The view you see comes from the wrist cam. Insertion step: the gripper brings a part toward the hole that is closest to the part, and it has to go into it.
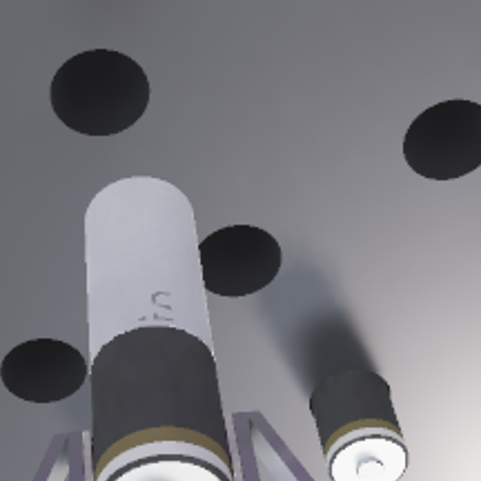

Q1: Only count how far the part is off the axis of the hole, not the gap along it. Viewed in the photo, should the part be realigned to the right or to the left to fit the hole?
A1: Left
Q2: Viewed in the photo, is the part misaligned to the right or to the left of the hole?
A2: Right
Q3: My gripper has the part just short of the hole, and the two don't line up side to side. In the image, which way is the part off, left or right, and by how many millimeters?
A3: Right, 3.5 mm
